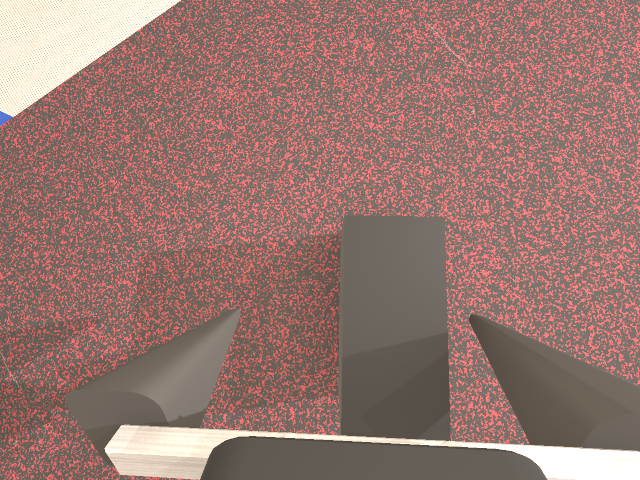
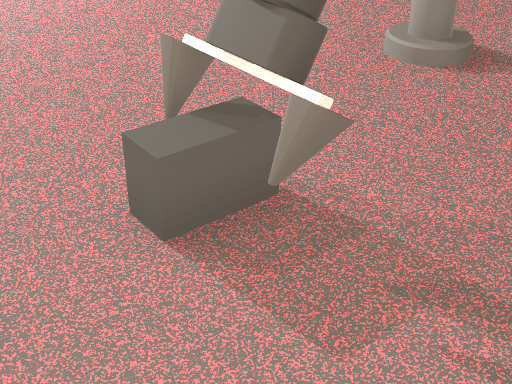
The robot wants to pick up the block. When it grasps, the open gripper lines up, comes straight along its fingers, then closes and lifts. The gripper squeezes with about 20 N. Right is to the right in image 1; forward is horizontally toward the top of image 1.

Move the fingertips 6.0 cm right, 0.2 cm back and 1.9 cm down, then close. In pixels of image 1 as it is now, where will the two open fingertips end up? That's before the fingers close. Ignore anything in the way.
[370, 310] and [576, 315]

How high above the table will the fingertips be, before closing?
2.7 cm

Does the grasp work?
No

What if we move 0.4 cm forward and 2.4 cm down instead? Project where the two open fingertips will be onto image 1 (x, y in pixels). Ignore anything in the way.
[257, 296] and [443, 299]

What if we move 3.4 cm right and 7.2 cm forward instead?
[317, 156] and [537, 153]

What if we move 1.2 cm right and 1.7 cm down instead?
[275, 306] and [475, 311]

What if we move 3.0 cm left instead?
[175, 311] and [397, 317]

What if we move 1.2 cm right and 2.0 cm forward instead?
[267, 268] and [495, 270]

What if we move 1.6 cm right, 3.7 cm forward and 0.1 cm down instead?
[278, 230] and [501, 231]

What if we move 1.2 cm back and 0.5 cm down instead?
[243, 337] and [464, 344]
